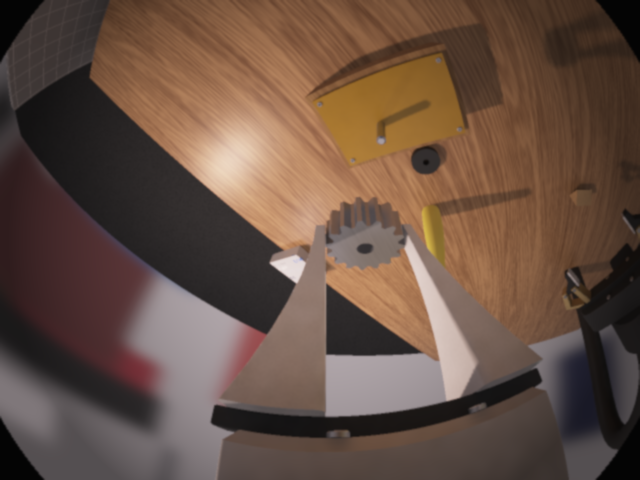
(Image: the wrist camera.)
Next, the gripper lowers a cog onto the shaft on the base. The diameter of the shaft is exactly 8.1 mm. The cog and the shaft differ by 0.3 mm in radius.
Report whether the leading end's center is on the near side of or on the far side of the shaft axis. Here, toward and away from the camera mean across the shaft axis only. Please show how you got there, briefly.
Leading end at (363, 224), shaft at (381, 141)
Gap along the axis ≈ 88.3 mm
Pushed straight on, it lands at (370, 148)
Its miss has a component of 7.4 px to the far side
Scale that way ≈ 1.07 px/mm
Offset = 7.4 / 1.07 = 6.9 mm
Answer: Far side
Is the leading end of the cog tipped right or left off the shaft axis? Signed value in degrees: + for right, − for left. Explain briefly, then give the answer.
Leading end at (363, 224)
10 mm back along its center line: (364, 239)
If it were straight, that would be at (361, 239)
The difference has a component of 2.8 px right
At about 1.96 px/mm, that's 2.8 / 1.96 = 1.4 mm
Its rear end leans asin(1.4 / 10) = 8° that way, so its leading end points left
Answer: -8
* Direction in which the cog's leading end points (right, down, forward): [0.07, -0.78, 0.62]
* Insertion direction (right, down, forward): [0.21, -0.77, 0.61]
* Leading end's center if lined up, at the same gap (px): (380, 216)
